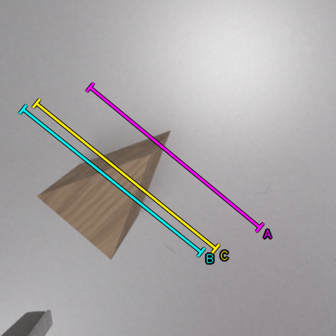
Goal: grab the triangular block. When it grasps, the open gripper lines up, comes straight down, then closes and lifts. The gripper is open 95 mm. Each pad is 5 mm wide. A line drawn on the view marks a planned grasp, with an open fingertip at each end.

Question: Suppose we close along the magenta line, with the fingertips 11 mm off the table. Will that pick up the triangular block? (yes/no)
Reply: yes
